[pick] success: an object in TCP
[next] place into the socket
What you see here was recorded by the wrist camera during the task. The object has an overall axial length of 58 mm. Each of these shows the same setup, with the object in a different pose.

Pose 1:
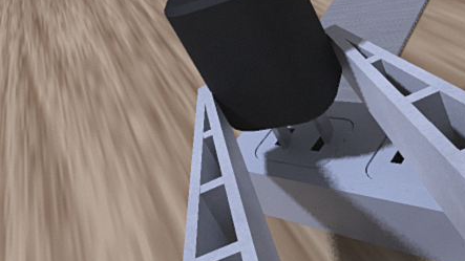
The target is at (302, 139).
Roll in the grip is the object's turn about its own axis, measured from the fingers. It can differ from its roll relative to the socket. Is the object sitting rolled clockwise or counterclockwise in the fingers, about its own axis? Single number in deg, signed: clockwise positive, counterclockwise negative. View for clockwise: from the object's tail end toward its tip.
28

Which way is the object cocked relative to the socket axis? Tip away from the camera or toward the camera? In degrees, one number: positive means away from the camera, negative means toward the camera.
0

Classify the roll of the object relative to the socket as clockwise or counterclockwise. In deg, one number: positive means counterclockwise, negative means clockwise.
20

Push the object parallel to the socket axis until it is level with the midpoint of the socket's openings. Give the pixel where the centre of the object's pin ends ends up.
(308, 141)

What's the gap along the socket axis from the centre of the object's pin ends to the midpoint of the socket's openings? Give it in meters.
0.0003 m

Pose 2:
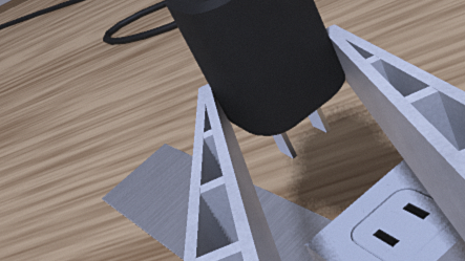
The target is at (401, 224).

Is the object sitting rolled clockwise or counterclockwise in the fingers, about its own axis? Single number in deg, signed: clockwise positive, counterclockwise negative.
-23

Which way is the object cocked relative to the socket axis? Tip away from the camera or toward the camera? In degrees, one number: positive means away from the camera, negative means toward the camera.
0

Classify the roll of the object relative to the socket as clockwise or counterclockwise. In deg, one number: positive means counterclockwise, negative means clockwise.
-2

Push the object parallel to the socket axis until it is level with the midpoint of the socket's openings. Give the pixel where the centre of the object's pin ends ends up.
(346, 225)

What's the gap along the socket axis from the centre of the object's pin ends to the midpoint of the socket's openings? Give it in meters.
0.0350 m

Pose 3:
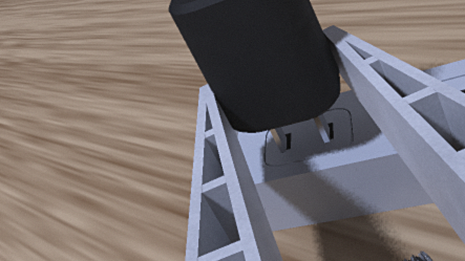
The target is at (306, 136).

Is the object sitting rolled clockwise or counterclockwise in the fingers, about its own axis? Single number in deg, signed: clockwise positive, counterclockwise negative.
17

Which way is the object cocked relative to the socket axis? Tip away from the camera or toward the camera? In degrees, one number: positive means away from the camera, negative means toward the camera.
0

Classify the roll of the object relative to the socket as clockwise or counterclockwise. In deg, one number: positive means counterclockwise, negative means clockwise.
0

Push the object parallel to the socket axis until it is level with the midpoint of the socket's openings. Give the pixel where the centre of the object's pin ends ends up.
(307, 145)

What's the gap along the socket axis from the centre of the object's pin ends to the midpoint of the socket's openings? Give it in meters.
0.0017 m

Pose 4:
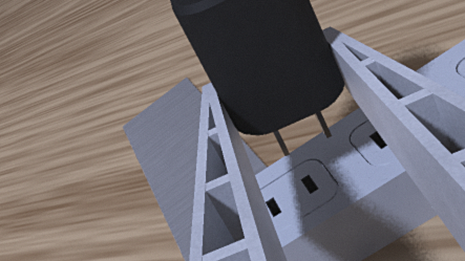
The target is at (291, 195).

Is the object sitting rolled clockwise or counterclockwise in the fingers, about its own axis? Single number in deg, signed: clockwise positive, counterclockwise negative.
0

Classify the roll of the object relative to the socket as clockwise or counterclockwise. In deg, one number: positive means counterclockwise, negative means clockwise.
-6

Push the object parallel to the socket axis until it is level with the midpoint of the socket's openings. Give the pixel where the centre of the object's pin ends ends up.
(325, 169)

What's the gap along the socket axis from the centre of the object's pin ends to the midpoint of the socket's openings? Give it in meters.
0.0124 m

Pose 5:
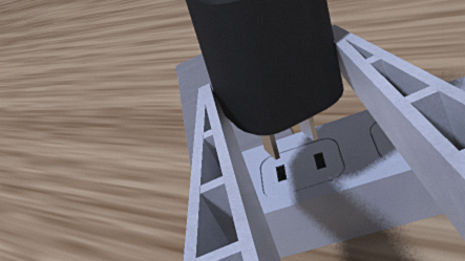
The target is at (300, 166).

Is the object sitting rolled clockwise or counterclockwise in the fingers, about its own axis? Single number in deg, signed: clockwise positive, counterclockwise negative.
-17

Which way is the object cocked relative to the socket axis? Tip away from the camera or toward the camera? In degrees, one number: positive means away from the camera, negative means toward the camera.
2

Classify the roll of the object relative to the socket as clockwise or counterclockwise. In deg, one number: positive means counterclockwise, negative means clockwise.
26

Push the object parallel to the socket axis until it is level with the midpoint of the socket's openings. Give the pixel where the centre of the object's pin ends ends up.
(311, 186)

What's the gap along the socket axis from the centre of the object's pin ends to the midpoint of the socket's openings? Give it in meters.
0.0168 m

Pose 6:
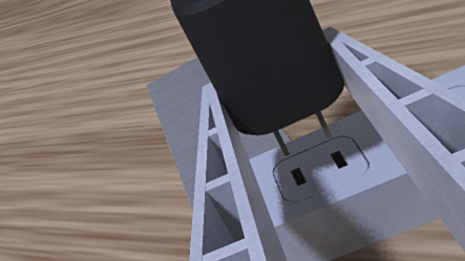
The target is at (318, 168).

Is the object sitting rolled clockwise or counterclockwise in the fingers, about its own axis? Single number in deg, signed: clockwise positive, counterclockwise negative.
0

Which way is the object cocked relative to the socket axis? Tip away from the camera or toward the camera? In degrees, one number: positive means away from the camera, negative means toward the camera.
0

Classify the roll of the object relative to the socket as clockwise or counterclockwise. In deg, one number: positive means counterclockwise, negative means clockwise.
0

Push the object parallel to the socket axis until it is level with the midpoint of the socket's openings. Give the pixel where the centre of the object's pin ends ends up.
(318, 168)

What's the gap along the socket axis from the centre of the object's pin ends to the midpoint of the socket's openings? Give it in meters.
0.0106 m
